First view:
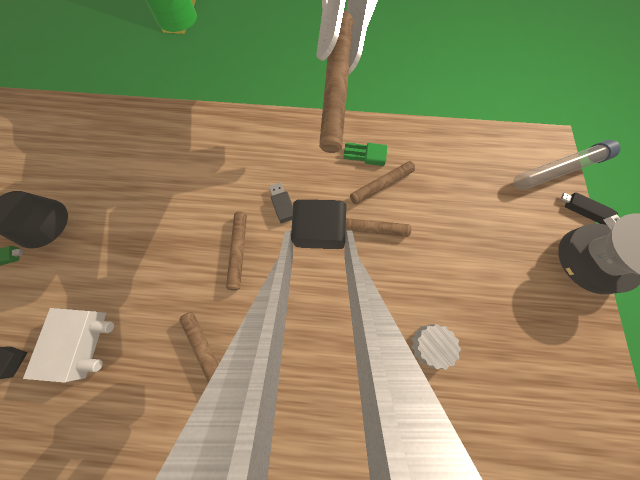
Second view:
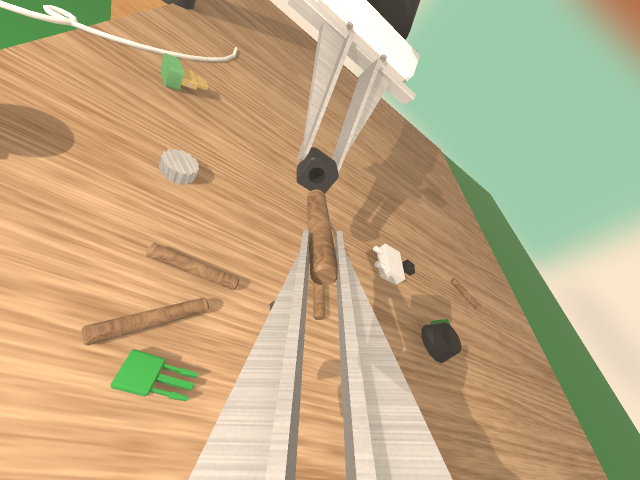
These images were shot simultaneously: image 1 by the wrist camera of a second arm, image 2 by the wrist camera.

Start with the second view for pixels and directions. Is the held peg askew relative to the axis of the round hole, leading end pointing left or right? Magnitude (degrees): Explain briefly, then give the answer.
Leading end at (316, 197)
50 mm back along its center line: (321, 248)
If it were straight, that would be at (320, 255)
The difference has a component of 1.8 px right
At about 2.23 px/mm, that's 1.8 / 2.23 = 0.8 mm
Its back end leans asin(0.8 / 50) = 1° that way, so its leading end points left
So: 1° left

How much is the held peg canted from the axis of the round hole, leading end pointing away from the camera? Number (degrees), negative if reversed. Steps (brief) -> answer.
If it were straight, the held peg would be seen about 32° from end-on
It's seen about 26° from end-on
Its back end leans 32 - 26 = 6° towards the camera, so its leading end points away from the camera
So: 6

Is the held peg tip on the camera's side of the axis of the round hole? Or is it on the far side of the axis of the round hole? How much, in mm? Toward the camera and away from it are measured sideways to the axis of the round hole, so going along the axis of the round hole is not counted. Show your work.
The second view: leading end at (316, 197), round hole at (316, 175)
The first view: leading end at (330, 148), round hole at (323, 206)
Let g be the gap along the axis, d the offset away from the second view's camera, and s the offset to the right in the second view
s ≈ -1.6 mm
In the second view it looks 12.3 mm out along the axis: 0.46 g + 0.89 d + 0.01 s = 12.3
In the first view it looks 27.9 mm out along the axis: 0.95 g - 0.25 d + 0.2 s = 27.9
Solving: g = 29.4 mm, d = -1.3 mm
So: 1.3 mm to the camera's side
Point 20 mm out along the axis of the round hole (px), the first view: (325, 166)
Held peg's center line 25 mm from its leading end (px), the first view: (334, 100)
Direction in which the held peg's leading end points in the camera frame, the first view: [-0.09, 0.99, -0.08]
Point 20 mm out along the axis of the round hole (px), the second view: (318, 190)
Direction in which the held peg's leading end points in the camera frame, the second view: [-0.06, -0.61, 0.79]
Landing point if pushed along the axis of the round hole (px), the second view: (314, 174)
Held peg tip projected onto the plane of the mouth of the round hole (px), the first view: (327, 206)

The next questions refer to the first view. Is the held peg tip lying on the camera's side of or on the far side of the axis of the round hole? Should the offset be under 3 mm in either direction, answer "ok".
ok
